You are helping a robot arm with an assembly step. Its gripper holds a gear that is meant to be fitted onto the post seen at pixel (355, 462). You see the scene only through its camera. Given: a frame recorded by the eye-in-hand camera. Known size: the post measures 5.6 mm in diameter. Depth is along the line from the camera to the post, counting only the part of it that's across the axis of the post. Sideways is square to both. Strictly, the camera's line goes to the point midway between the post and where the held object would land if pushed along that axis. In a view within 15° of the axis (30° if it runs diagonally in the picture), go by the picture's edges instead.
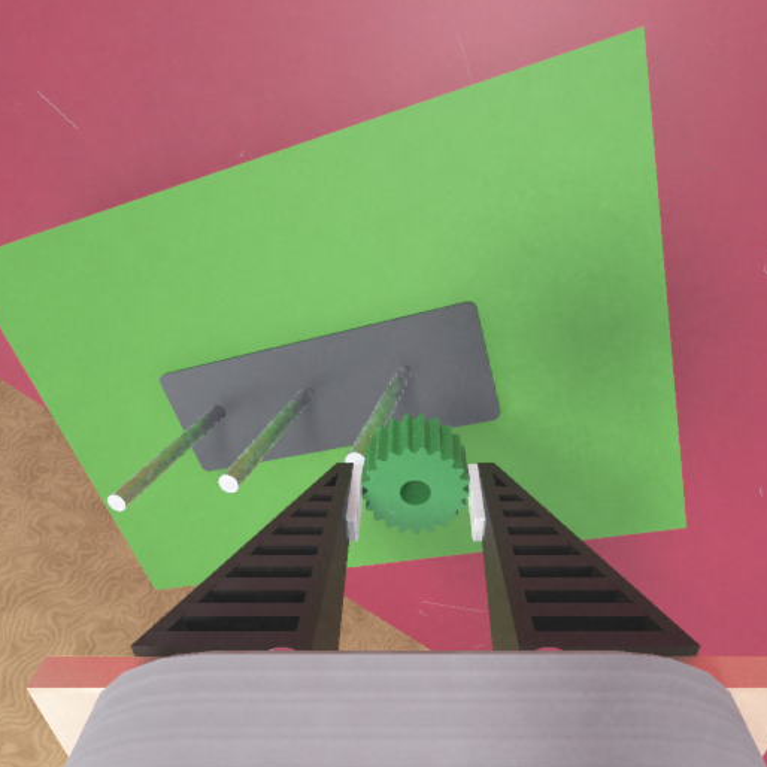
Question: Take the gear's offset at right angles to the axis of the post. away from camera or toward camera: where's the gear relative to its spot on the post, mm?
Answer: toward camera, 13 mm

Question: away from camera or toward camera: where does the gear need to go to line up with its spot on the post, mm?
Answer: away from camera, 13 mm

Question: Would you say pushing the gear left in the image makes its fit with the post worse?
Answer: No

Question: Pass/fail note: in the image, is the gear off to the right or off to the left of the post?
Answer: Off to the right

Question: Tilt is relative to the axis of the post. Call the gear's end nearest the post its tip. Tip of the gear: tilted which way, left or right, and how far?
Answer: 11.3° to the left

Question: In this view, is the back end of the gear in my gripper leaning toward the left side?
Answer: No
